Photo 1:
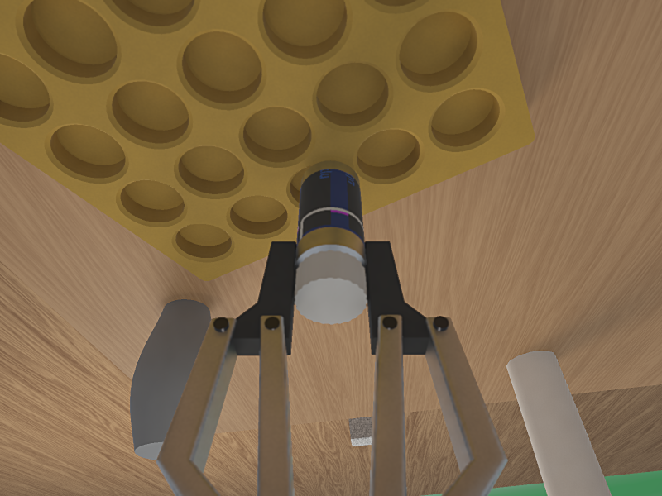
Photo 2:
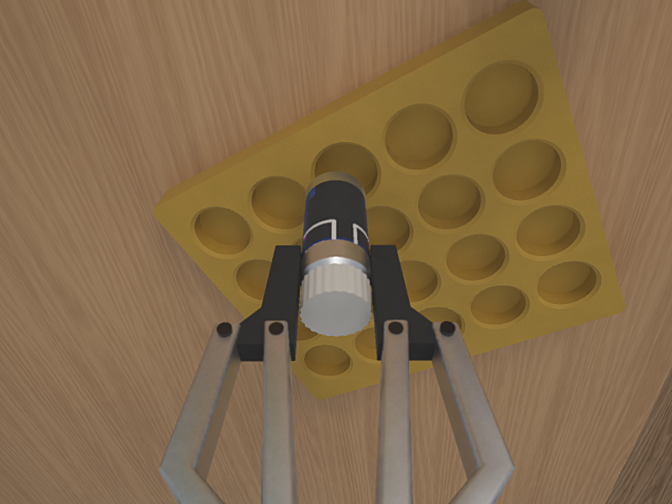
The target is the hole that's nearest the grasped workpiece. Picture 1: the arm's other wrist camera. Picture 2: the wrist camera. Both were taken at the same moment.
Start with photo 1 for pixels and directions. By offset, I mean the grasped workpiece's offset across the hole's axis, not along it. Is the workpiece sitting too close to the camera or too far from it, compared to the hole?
Too close

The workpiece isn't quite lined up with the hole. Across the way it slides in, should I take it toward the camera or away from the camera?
away

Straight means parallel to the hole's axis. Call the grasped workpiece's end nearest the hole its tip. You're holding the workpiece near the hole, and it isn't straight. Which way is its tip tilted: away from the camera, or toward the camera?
away

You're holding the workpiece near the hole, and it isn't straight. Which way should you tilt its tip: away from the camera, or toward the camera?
toward

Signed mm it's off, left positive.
-4.5 mm

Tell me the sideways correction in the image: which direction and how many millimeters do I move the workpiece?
Left, 4.5 mm

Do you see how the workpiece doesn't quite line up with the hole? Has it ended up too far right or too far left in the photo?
It's ended up too far right.

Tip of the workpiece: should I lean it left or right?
Left.

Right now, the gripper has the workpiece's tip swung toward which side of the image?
Right
